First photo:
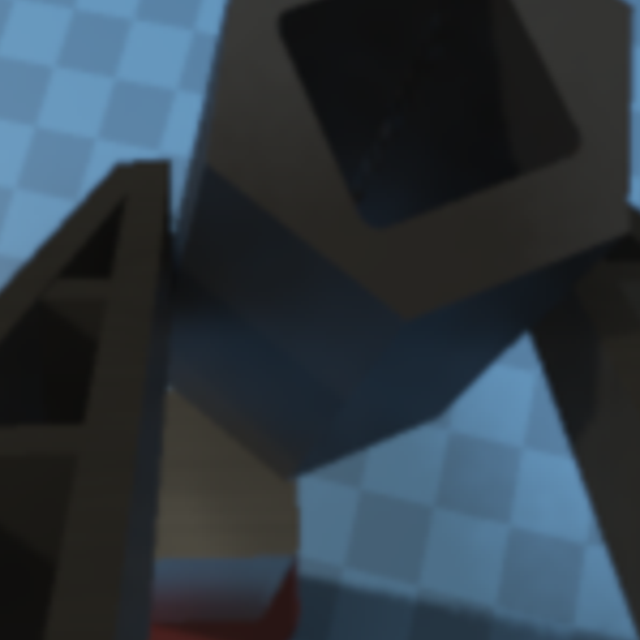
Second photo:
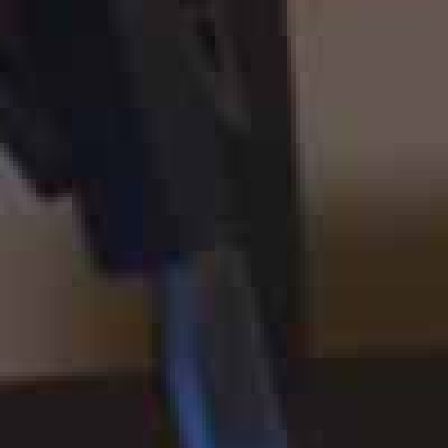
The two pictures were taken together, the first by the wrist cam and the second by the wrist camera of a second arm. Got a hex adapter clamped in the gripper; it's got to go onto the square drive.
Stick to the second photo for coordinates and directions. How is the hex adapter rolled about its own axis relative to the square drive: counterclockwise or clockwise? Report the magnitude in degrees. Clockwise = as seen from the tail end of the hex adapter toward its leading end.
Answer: 21 degrees counterclockwise
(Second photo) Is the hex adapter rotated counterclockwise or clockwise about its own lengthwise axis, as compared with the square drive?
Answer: Counterclockwise
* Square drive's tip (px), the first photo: [216, 470]
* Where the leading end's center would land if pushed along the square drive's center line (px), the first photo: [301, 326]
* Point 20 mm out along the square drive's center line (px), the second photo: [163, 138]
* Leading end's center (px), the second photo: [169, 252]
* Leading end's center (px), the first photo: [305, 313]
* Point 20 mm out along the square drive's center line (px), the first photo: [227, 415]
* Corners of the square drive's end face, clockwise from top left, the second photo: [141, 265], [211, 243], [241, 249], [168, 272]
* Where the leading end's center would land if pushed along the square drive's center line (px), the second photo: [174, 276]
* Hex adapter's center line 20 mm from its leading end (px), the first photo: [343, 240]
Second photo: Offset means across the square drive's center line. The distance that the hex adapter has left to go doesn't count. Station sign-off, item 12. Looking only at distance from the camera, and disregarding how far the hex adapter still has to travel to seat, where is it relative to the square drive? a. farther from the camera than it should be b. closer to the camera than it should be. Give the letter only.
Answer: b
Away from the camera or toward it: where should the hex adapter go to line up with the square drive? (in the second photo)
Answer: Away from it
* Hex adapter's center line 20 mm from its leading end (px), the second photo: [132, 127]
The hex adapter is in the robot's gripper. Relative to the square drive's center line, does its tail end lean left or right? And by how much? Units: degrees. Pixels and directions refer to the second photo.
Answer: 3 degrees left
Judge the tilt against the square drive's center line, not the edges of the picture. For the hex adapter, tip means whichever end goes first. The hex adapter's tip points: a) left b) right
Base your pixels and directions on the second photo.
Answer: b
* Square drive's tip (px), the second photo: [190, 257]
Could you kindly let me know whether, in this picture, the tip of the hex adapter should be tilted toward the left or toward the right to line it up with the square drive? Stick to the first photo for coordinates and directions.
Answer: The tip should be tilted toward the right.
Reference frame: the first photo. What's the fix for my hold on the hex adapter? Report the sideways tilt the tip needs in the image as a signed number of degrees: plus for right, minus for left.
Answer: 3°
